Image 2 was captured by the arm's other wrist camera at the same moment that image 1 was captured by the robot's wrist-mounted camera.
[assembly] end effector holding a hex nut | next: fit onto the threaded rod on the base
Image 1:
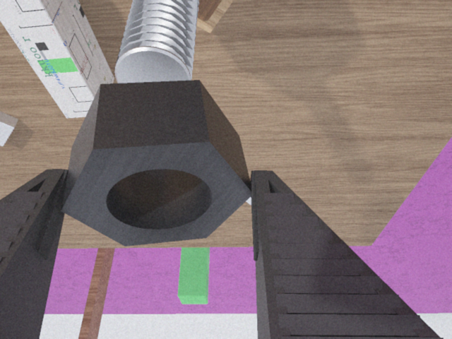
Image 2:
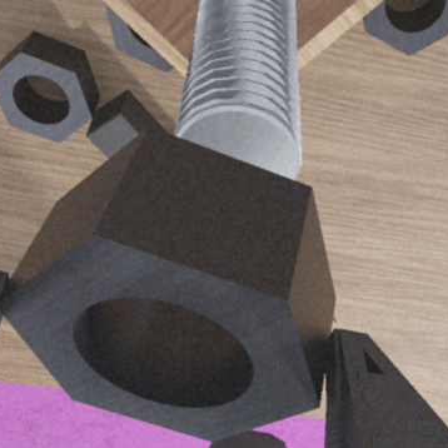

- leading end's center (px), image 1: [158, 140]
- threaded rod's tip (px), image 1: [153, 80]
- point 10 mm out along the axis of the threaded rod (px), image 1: [149, 103]
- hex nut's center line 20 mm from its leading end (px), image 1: [160, 201]
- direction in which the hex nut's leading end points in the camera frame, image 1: [-0.15, -0.76, 0.63]
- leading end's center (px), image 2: [201, 249]
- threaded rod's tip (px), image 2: [235, 165]
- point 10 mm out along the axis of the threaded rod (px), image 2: [233, 200]
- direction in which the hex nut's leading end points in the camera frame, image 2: [0.15, -0.75, 0.64]
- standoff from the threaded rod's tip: 23.5 mm
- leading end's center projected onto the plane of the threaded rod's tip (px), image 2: [212, 159]
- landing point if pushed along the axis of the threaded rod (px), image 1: [166, 81]
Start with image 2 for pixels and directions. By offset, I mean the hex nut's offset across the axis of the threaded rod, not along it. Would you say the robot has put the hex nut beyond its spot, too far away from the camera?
No
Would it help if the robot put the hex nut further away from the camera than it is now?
Yes
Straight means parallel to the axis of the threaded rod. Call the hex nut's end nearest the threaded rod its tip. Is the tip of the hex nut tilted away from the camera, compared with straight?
No
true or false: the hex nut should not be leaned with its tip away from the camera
false
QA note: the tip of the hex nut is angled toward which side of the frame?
Right
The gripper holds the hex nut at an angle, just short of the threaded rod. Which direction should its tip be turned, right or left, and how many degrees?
Left, 9 degrees
